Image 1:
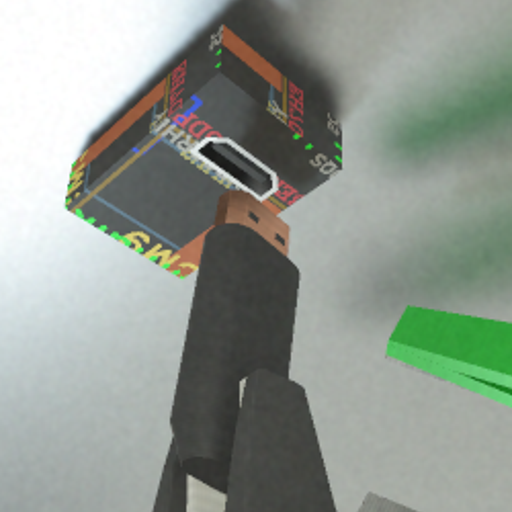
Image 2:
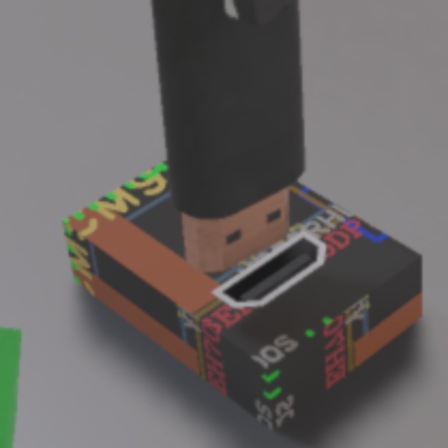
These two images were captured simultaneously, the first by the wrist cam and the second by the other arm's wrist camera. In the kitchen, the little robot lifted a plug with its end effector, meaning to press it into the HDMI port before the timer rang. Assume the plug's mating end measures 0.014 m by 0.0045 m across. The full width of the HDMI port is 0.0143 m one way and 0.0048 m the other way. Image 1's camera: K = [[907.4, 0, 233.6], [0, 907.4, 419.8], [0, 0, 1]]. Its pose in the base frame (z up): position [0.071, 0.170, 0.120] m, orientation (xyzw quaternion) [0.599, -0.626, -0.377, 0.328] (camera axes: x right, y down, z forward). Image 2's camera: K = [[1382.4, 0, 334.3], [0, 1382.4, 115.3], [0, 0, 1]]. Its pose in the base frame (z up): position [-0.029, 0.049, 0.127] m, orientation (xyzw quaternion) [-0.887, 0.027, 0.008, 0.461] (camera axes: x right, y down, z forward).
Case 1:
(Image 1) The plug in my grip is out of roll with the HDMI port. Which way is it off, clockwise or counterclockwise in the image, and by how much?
Clockwise, by 2°.
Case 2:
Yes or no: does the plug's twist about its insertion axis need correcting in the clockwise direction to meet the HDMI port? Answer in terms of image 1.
No
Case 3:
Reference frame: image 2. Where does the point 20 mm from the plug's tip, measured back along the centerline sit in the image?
(234, 104)
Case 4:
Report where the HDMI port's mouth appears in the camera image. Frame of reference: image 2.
(276, 272)
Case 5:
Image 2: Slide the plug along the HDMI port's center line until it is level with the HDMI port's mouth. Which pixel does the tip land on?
(248, 291)
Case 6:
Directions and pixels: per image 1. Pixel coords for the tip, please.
(259, 214)
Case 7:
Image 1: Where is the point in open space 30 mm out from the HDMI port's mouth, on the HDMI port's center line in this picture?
(231, 316)
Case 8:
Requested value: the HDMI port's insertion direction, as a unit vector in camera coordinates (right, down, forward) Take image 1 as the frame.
[0.04, -0.86, 0.50]
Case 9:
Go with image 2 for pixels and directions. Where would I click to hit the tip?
(243, 247)
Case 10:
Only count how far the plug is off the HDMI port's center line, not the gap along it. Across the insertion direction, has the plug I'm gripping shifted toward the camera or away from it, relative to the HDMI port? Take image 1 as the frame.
It has shifted away from the camera.
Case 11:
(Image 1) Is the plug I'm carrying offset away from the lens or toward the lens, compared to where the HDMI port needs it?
It's offset away from the lens.
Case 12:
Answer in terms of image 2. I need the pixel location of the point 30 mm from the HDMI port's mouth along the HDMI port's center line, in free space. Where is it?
(259, 73)
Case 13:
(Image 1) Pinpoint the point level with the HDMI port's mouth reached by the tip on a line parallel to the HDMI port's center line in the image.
(260, 182)
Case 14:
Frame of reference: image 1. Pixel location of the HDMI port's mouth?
(239, 167)
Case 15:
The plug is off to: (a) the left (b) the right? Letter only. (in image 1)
b
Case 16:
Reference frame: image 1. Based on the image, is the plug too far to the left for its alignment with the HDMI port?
No
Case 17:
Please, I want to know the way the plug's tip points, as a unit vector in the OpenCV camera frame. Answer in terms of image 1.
[0.12, -0.85, 0.51]
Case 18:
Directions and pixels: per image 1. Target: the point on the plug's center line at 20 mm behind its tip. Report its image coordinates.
(244, 312)
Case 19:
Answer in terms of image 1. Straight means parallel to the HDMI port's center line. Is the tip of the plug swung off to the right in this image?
Yes.
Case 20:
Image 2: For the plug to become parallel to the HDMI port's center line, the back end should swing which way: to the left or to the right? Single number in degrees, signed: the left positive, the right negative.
1
